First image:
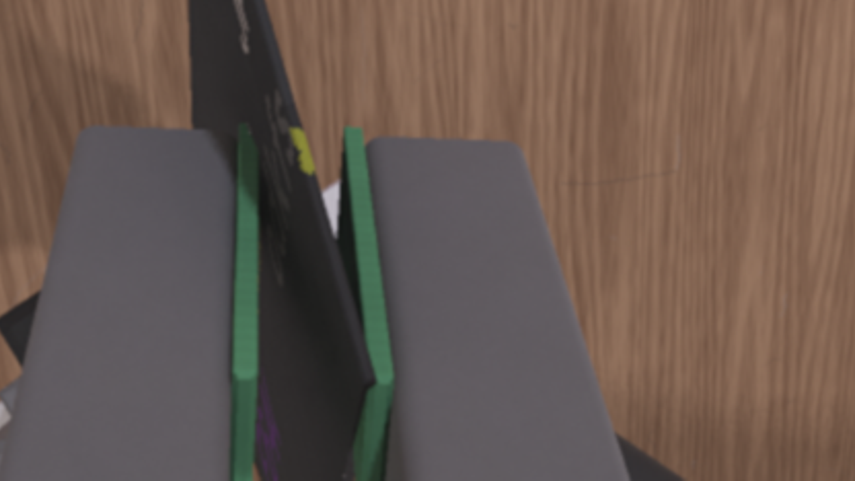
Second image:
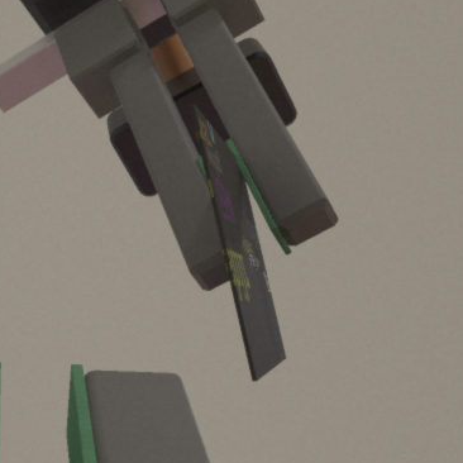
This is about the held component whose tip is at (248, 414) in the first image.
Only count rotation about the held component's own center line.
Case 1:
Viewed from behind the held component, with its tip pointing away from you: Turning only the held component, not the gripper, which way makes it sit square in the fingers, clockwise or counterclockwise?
Clockwise

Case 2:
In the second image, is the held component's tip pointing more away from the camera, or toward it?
Toward

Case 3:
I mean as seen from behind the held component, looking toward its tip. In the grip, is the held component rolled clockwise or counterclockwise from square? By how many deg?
Counterclockwise, 15°

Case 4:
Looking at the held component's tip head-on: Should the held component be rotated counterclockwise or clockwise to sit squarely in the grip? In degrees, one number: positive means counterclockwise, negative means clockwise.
15
